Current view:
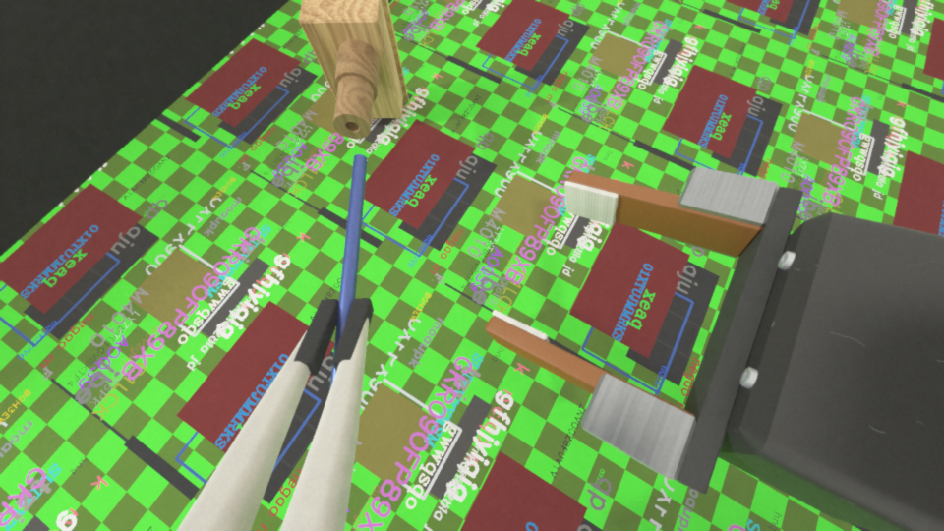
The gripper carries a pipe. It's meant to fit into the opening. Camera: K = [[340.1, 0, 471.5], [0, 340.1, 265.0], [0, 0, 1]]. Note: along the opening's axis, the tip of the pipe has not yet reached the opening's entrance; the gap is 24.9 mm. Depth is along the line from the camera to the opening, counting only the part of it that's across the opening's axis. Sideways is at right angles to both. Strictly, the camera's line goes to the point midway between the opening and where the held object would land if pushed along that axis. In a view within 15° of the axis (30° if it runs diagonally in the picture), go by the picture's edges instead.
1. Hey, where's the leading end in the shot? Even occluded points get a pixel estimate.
x=360, y=158
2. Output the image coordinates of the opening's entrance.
x=352, y=127
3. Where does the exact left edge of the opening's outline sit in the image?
x=345, y=125
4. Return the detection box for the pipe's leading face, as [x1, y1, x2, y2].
[353, 154, 367, 162]
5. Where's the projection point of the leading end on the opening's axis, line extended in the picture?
x=348, y=167
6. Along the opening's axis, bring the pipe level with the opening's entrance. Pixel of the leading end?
x=364, y=116
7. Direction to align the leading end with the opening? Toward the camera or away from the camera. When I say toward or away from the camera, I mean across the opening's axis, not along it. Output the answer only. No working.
Away
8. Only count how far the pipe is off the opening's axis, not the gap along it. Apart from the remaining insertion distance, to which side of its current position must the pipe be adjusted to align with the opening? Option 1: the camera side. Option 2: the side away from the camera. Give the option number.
2
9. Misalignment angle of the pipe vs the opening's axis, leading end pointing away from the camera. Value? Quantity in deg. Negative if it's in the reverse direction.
0
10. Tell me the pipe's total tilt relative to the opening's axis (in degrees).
0°
